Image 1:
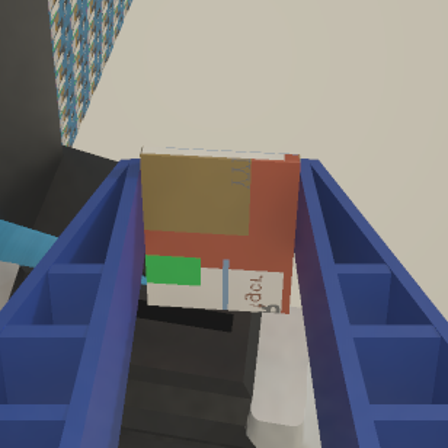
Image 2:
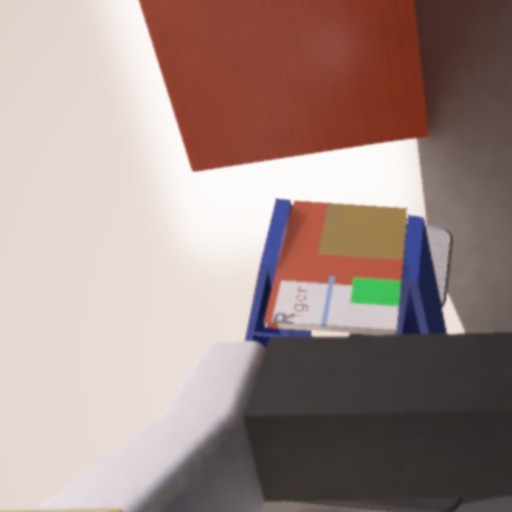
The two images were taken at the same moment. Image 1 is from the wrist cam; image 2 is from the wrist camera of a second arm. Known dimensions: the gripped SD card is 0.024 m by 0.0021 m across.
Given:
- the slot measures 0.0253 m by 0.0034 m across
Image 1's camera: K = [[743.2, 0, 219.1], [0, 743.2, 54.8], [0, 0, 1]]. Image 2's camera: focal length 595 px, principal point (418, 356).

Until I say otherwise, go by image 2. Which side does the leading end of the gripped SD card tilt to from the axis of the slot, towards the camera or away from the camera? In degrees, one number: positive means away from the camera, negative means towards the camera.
22.2
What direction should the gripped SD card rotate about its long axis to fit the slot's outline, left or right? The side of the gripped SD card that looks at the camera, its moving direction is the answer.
left
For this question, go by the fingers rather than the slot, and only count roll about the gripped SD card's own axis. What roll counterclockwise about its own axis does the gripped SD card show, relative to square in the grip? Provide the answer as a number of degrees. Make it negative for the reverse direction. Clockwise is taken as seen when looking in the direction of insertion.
-4.2
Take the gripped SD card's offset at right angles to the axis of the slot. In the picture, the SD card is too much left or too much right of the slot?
Too much left
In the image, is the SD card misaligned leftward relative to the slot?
Yes
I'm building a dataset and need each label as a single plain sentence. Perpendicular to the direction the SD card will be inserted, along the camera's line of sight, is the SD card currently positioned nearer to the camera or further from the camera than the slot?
It is positioned further from the camera.
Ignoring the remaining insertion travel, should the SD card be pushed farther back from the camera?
No.
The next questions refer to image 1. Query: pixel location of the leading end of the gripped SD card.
(218, 305)
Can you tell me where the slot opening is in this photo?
(164, 312)
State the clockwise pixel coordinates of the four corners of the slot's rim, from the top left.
(98, 293), (233, 314), (231, 332), (94, 310)
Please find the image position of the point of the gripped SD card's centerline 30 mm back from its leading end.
(220, 164)
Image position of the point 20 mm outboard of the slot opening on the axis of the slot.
(161, 268)
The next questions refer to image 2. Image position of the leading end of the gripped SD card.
(330, 329)
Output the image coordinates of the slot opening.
(382, 355)
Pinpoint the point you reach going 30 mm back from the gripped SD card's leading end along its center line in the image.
(350, 213)
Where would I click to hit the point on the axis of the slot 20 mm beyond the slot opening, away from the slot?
(385, 296)
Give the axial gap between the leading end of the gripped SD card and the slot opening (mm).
9.7 mm
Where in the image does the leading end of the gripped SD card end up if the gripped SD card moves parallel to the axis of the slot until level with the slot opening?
(324, 359)
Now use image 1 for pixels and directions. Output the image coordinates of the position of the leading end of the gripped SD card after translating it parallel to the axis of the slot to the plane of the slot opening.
(216, 325)
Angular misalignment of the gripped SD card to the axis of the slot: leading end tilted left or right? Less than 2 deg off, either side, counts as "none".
none
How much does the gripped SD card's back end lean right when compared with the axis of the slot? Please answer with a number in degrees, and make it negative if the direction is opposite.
-0.9
